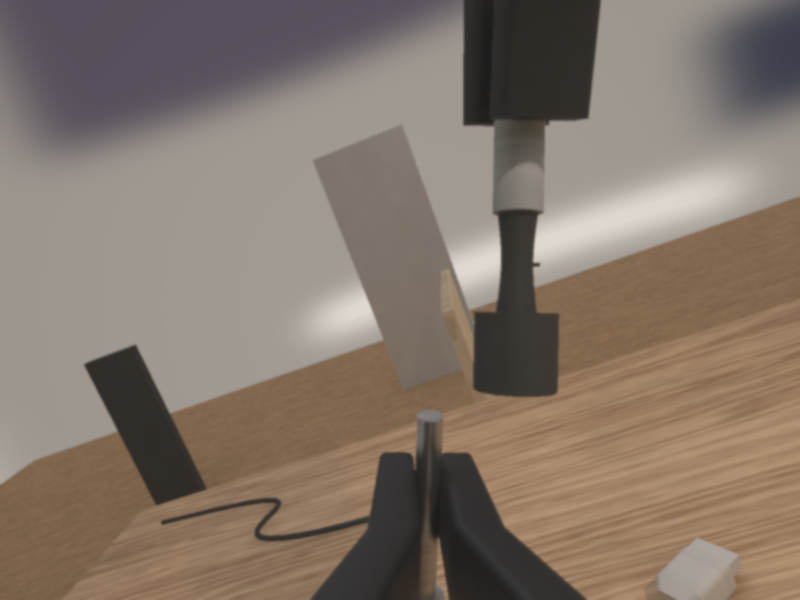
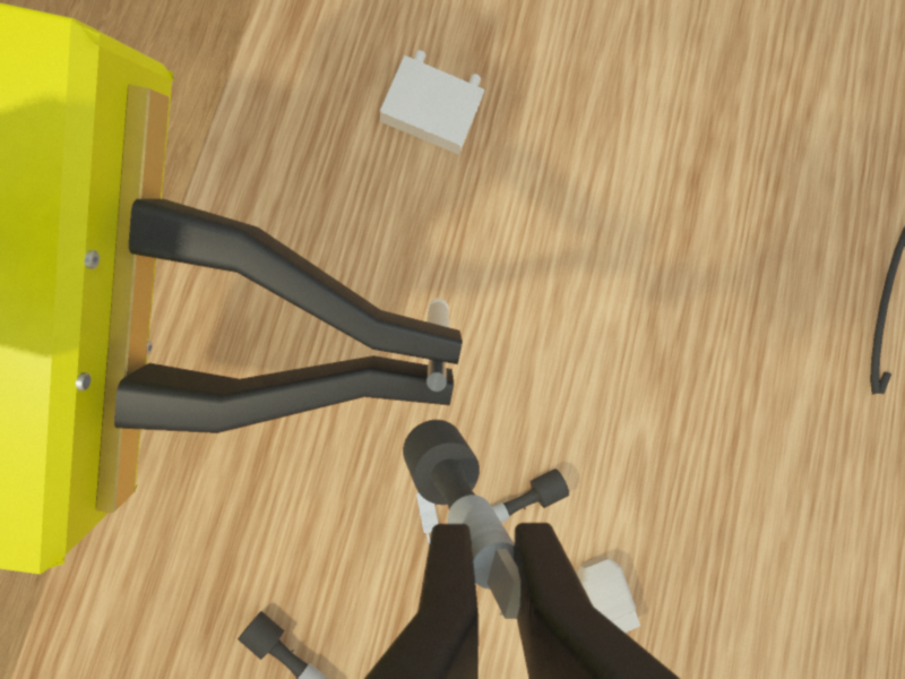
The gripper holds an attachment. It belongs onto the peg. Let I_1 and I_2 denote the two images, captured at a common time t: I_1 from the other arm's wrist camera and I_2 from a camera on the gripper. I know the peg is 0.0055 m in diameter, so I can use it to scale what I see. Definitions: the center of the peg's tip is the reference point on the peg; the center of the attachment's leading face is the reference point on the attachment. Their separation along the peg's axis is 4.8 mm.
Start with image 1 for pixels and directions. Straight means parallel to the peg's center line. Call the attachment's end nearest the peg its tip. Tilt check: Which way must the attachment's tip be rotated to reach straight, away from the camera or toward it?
The tip must be rotated 13.6° away from the camera.

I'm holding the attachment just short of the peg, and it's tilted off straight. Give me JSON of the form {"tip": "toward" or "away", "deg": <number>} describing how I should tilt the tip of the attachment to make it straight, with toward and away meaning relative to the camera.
{"tip": "away", "deg": 13.6}

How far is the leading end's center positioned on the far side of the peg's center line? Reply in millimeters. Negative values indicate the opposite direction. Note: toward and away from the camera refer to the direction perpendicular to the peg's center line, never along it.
5.4

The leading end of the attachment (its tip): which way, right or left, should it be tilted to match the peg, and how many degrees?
Left, 2.2°

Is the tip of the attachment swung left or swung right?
It's swung right.
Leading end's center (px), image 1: (514, 390)
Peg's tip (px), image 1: (430, 415)
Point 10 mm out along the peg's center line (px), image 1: (432, 369)
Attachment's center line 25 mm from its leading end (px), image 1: (516, 271)
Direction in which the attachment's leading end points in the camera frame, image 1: [-0.02, 1.00, -0.01]
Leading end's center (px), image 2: (433, 447)
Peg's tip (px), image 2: (436, 382)
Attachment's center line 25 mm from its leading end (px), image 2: (455, 490)
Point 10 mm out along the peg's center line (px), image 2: (436, 392)
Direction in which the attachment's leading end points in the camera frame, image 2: [-0.26, -0.26, 0.93]
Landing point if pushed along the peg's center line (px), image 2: (433, 441)
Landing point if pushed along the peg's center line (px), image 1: (513, 411)
